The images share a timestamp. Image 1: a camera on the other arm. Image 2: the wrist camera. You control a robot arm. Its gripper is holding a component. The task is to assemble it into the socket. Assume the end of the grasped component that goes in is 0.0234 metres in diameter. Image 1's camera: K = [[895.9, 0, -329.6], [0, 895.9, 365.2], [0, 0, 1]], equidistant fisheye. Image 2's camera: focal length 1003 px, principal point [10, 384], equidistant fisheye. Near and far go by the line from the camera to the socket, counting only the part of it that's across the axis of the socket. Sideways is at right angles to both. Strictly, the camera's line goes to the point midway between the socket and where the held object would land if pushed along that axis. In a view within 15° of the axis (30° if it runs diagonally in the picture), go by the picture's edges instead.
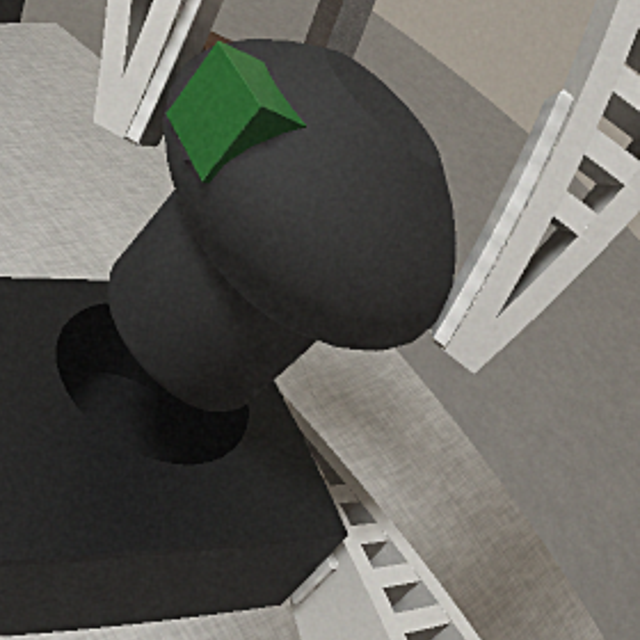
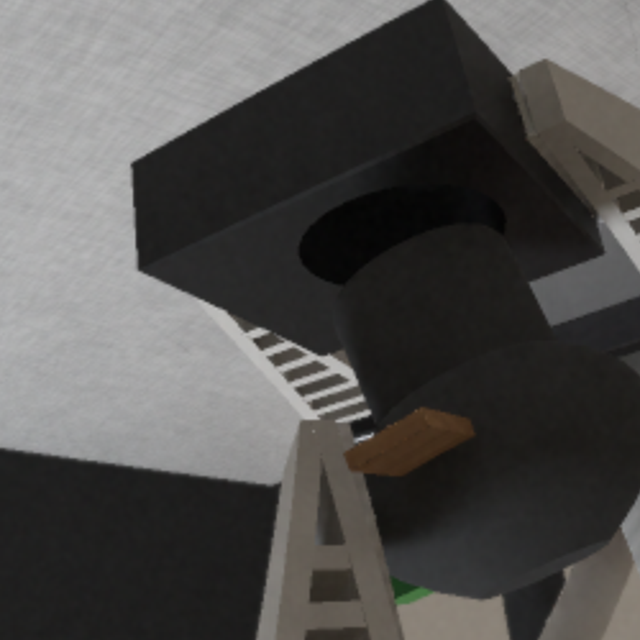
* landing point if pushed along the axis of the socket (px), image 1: [162, 368]
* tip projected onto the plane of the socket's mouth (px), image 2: [408, 232]
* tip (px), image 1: [181, 332]
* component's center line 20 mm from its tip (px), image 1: [285, 221]
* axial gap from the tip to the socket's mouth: 6 mm
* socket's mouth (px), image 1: [155, 377]
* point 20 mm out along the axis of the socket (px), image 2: [428, 392]

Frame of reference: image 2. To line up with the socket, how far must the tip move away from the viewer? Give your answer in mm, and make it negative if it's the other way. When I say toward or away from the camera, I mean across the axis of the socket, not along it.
2

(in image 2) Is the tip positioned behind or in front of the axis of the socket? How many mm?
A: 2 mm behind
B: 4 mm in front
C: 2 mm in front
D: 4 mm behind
C
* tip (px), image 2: [417, 278]
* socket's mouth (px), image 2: [403, 241]
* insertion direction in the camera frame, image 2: [0.00, -0.93, 0.36]
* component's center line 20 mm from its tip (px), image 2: [486, 427]

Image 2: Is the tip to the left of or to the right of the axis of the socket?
right

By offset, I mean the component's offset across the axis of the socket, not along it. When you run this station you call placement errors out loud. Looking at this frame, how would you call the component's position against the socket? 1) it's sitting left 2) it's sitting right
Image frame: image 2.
2

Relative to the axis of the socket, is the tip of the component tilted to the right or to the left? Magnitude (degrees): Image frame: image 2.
15° left

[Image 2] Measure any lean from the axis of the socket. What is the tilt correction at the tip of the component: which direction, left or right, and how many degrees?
Right, 15°
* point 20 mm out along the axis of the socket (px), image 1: [218, 252]
